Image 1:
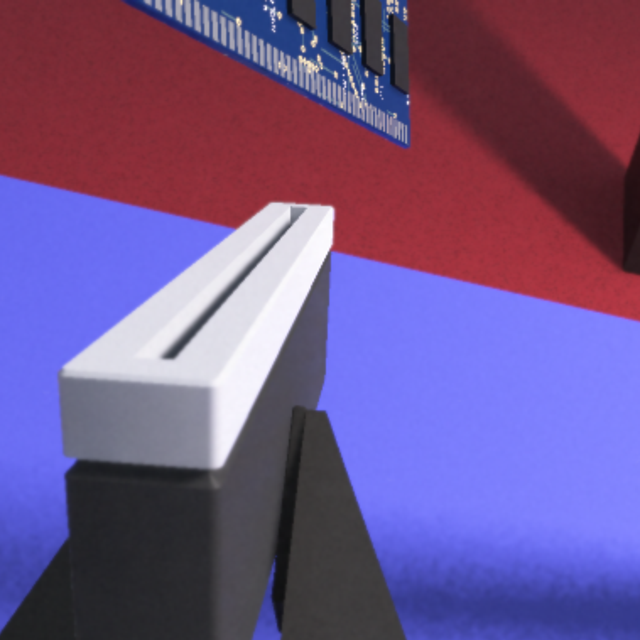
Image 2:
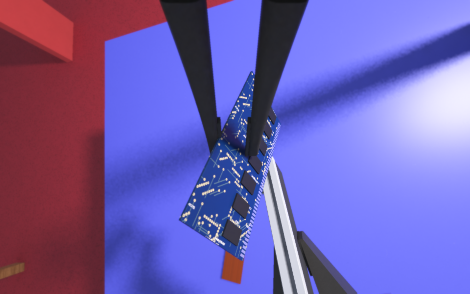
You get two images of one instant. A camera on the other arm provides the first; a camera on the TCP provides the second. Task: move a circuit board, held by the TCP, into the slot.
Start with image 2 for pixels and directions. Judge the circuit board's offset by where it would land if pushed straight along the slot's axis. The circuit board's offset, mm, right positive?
-2.2 mm
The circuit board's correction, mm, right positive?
2.2 mm
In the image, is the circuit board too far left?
Yes
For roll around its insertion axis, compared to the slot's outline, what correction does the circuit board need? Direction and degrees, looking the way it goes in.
Counterclockwise 21°
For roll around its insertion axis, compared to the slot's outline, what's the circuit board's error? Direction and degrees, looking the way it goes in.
Clockwise 21°
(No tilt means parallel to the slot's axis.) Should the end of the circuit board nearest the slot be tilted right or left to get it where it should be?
left
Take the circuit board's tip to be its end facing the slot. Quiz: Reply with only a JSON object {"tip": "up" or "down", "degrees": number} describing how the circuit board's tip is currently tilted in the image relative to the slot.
{"tip": "down", "degrees": 14}
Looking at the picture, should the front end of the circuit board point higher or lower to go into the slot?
higher
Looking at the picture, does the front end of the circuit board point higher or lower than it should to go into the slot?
lower
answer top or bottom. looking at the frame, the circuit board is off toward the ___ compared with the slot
top
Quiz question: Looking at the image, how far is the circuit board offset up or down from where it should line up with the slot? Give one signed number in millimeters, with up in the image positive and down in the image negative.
+27.7 mm
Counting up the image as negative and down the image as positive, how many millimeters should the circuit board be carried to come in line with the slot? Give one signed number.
+27.7 mm
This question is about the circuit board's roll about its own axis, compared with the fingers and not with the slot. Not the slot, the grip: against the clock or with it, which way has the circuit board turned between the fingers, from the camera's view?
with
